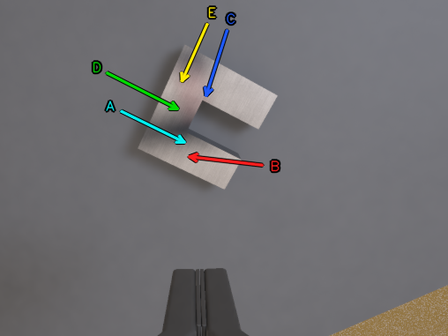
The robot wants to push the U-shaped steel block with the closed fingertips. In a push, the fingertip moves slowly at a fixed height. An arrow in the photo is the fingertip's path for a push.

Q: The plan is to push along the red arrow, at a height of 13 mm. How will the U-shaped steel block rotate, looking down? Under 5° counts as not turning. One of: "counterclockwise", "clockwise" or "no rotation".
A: clockwise
